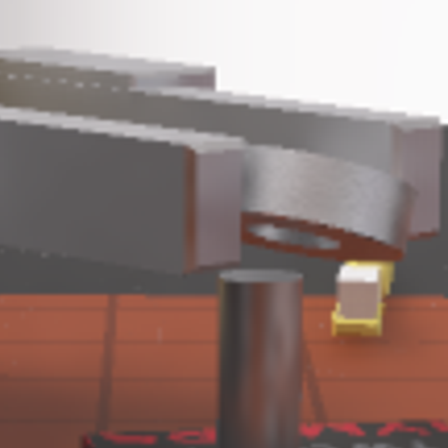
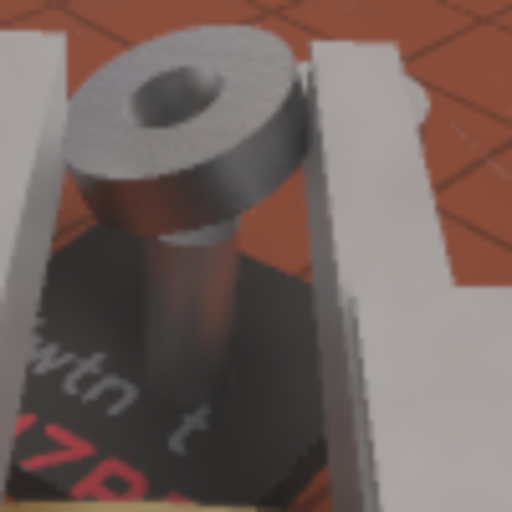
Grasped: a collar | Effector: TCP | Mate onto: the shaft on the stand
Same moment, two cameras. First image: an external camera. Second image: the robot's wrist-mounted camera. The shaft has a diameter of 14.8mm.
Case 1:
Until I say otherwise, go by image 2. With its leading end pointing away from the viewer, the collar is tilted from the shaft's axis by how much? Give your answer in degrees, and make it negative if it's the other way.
4

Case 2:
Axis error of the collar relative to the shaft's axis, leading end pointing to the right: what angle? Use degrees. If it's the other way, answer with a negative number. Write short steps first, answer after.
Leading end at [196, 153]
10 mm back along its center line: [176, 104]
If it were straight, that would be at [197, 99]
The difference has a component of 21.1 px to the left
At about 6.38 px/mm, that's 21.1 / 6.38 = 3.3 mm
Its back end leans asin(3.3 / 10) = 19° that way, so its leading end points to the right
So: 19

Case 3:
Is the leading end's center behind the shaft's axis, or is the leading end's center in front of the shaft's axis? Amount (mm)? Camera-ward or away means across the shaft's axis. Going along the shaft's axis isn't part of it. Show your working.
Image 2: leading end at [196, 153], shaft at [192, 219]
Image 1: leading end at [292, 237], shaft at [261, 276]
Let g be the gap along the axis, d the offset away from image 2's camera, and s the offset to the right in image 2
s ≈ 0.3 mm
In image 2 it looks 10.6 mm out along the axis: 0.82 g + 0.58 d = 10.6
In image 1 it looks 6.8 mm out along the axis: 0.99 g - 0.11 d - 0.12 s = 6.8
Solving: g = 7.7 mm, d = 7.4 mm
So: 7.4 mm behind
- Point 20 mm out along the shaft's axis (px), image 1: [262, 162]
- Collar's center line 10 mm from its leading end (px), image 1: [303, 181]
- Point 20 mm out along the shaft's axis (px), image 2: [195, 110]
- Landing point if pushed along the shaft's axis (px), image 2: [195, 193]
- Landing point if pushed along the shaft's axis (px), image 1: [291, 281]

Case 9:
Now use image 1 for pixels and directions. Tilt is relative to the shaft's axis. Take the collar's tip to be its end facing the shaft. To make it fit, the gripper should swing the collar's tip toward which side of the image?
Right

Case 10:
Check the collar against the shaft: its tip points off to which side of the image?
Left
